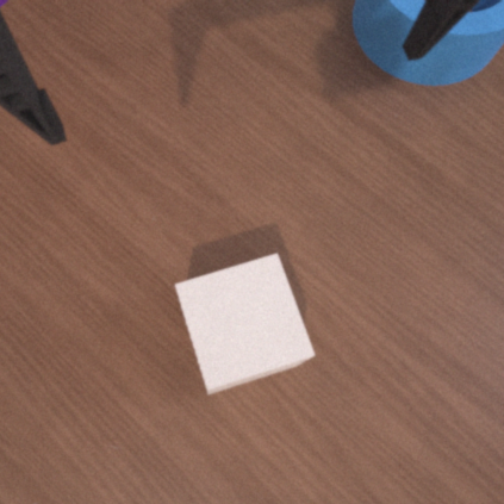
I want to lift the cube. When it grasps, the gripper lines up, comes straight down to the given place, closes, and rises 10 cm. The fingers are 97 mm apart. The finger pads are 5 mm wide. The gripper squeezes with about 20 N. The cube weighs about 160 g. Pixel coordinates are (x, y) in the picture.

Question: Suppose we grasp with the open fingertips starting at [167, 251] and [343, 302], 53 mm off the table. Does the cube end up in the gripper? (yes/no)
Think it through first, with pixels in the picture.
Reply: Way in: clear.
The fingers overlap it by 4 mm from their tips.
They meet a corner or a slope.
That's too steep for friction to hold.
Answer: no
